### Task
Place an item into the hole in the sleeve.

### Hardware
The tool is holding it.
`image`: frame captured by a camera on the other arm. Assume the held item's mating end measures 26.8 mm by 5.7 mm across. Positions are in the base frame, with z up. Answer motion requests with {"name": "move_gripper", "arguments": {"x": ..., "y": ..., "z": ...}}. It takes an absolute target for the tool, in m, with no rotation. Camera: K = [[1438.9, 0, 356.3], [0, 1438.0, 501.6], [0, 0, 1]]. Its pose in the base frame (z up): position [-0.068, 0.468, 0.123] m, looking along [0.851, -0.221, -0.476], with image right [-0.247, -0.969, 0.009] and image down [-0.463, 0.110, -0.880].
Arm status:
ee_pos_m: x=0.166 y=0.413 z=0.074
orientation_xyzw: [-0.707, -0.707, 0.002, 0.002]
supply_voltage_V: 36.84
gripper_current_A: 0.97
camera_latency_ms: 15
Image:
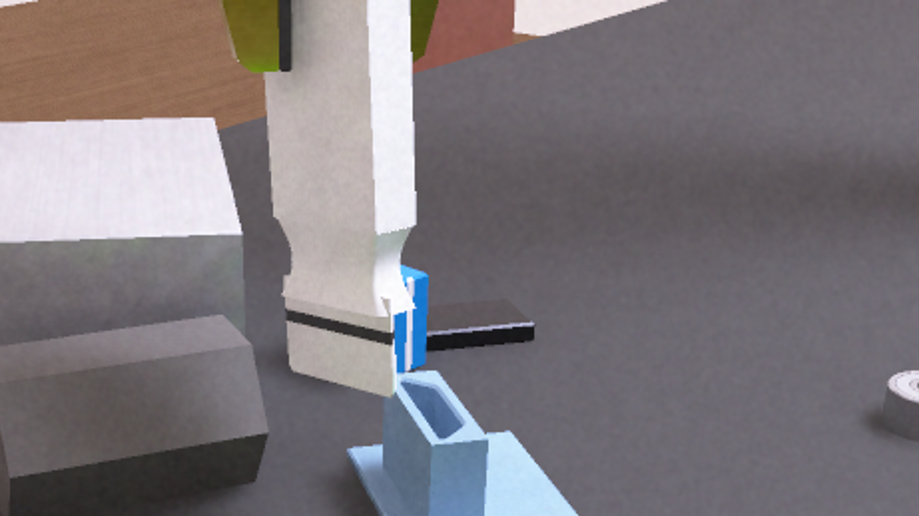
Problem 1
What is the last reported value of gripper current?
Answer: 0.97 A
